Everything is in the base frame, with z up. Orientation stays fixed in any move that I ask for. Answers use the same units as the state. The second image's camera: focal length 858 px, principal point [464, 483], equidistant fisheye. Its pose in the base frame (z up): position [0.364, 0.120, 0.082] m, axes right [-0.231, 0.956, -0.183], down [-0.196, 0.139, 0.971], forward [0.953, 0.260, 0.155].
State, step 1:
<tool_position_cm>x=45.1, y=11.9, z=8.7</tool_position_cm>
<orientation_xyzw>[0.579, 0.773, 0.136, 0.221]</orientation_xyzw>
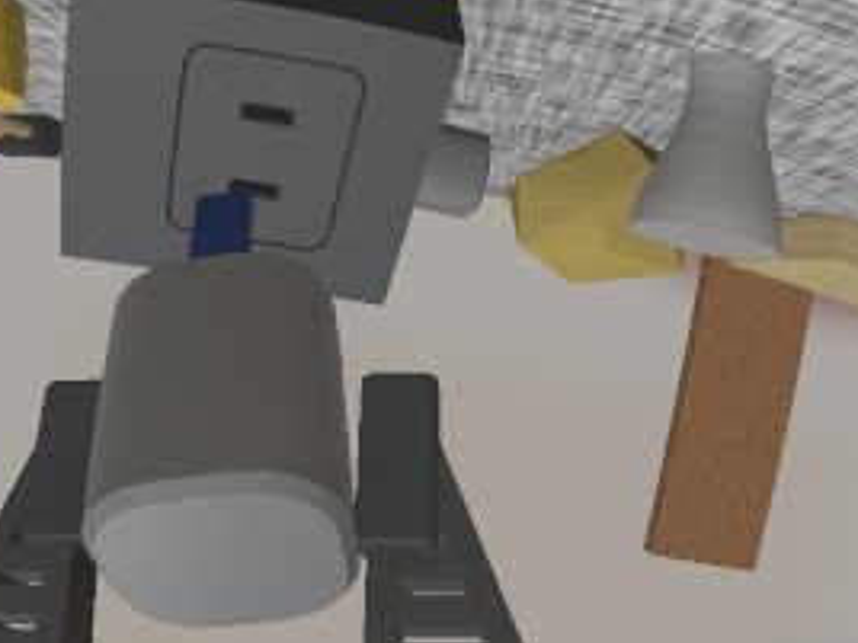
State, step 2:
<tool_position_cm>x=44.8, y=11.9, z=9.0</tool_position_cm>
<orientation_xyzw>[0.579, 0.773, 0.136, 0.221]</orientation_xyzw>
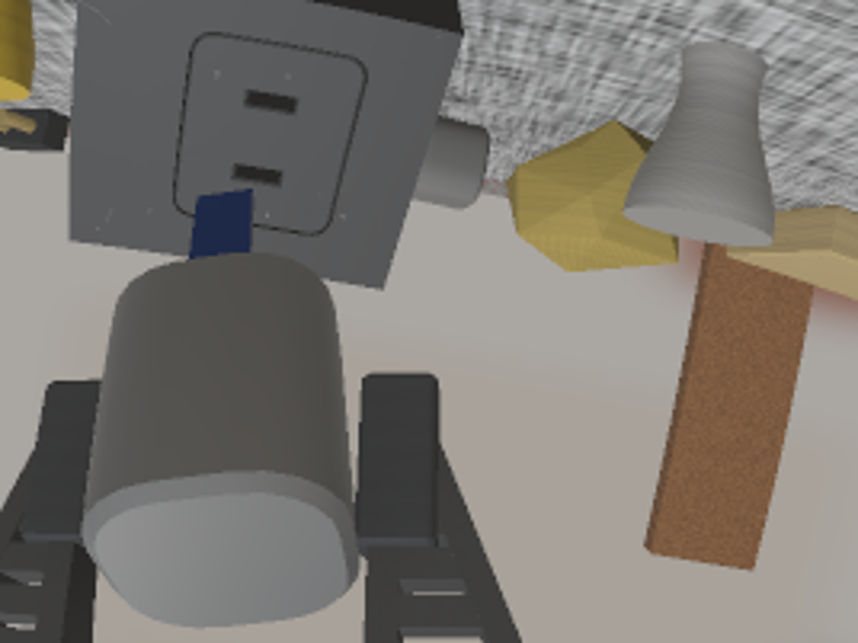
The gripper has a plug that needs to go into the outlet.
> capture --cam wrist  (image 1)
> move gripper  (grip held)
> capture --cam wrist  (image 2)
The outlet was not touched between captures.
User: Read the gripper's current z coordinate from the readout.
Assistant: 9.0 cm
